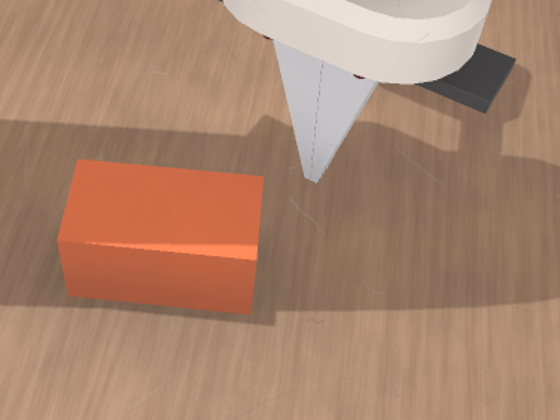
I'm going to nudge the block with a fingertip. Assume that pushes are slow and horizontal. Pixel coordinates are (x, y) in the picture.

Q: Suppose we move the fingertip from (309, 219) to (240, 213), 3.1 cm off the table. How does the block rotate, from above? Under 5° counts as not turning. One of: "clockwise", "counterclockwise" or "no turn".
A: no turn
